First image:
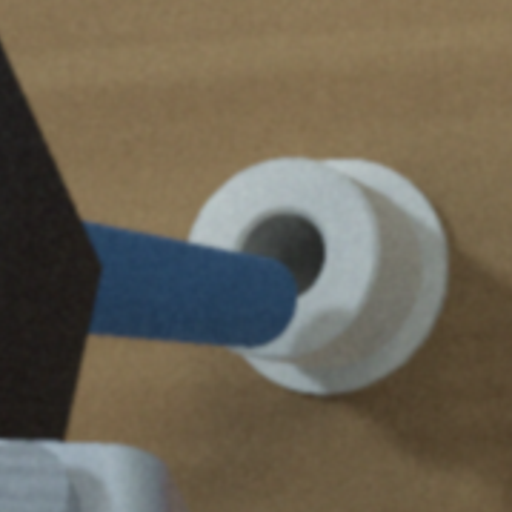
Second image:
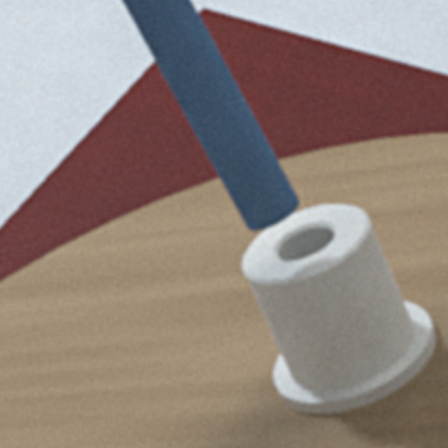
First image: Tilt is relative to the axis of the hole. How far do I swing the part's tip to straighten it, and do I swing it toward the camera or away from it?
5°, away from the camera
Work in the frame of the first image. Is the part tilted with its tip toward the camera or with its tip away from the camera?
It's tilted 5° with its tip toward the camera.
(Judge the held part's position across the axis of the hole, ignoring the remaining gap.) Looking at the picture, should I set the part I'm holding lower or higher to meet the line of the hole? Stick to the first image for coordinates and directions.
higher
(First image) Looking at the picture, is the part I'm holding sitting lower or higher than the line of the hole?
lower
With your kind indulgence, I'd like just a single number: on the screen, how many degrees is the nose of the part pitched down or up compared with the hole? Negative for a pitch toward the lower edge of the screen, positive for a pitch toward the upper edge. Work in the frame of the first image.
+2°
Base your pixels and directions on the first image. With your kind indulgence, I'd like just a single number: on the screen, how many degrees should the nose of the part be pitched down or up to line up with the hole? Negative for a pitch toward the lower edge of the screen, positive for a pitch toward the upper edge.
-2°
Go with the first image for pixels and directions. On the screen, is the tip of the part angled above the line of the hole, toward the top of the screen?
Yes
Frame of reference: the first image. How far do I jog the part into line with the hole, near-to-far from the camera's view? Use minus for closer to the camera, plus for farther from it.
+1 mm
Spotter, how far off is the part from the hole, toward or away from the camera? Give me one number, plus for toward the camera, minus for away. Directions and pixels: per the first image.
+1 mm
